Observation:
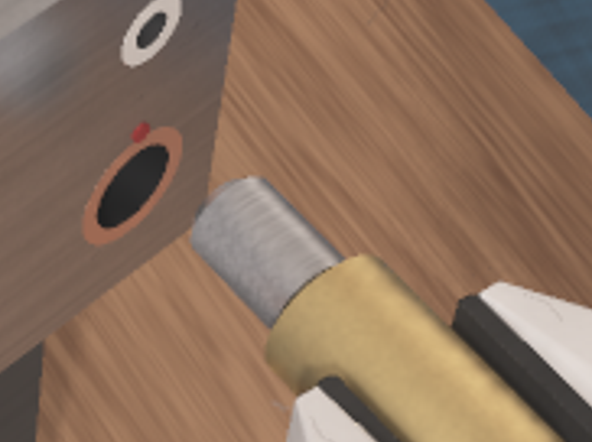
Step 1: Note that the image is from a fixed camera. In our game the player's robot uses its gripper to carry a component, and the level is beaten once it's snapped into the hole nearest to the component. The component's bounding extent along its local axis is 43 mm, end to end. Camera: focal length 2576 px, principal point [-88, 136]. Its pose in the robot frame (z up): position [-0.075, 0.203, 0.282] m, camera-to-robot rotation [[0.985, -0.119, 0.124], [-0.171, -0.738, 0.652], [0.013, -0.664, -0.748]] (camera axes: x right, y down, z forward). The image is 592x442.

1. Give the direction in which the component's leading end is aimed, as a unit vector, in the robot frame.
[-0.41, 0.91, 0.00]

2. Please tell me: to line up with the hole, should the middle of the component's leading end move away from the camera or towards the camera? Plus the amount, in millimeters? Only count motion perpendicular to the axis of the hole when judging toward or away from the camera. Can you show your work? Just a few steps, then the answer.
Leading end at [221, 205], hole at [132, 186]
Gap along the axis ≈ 10.0 mm
Pushed straight in, it lands at [138, 141]
Its miss has a component of 23.0 px towards the camera
Scale that way ≈ 4.65 px/mm
Offset = 23.0 / 4.65 = 4.9 mm
Answer: Away, 4.9 mm

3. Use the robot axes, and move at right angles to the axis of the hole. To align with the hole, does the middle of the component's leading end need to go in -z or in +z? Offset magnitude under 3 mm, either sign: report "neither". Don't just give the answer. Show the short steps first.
Move down in the image ≈ 3.5 mm, along [-0.69, -0.45, -0.56]
Move away from the camera ≈ 4.9 mm, along [0.47, 0.31, -0.83]
z: 3.5 × -0.56 + 4.9 × -0.83 = -6.0 mm
Answer: -z

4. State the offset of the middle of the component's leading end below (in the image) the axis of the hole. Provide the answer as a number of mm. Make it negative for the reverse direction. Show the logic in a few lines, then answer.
Leading end at [221, 205], hole at [132, 186]
Gap along the axis ≈ 10.0 mm
Pushed straight in, it lands at [138, 141]
Its miss has a component of 38.8 px up in the image
Scale that way ≈ 11.2 px/mm
Offset = 38.8 / 11.2 = 3.5 mm
Answer: -3.5

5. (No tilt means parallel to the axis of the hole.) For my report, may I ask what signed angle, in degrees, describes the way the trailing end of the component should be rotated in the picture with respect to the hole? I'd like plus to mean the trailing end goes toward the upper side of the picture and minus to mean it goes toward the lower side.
+7°

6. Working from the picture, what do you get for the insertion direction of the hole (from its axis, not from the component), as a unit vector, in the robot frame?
[-0.54, 0.84, 0.00]

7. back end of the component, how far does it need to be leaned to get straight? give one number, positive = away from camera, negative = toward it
+5°

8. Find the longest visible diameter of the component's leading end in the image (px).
70 px

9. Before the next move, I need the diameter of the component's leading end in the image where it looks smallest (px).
32 px

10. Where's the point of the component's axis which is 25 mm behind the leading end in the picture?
[412, 403]

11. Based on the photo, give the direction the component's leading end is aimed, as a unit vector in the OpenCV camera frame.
[-0.56, -0.63, 0.54]

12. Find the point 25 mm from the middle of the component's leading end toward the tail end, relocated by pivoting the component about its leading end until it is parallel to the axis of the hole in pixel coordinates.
[446, 379]
